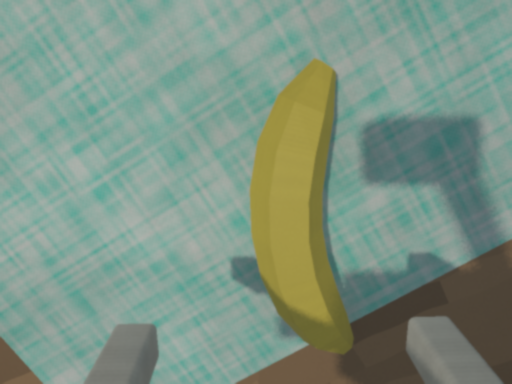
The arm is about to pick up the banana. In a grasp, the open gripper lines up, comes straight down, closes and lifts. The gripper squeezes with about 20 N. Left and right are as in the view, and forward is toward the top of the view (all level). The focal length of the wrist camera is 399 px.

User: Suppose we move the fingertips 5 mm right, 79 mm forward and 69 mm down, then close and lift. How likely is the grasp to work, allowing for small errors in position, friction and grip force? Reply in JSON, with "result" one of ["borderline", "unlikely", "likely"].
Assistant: {"result": "unlikely"}
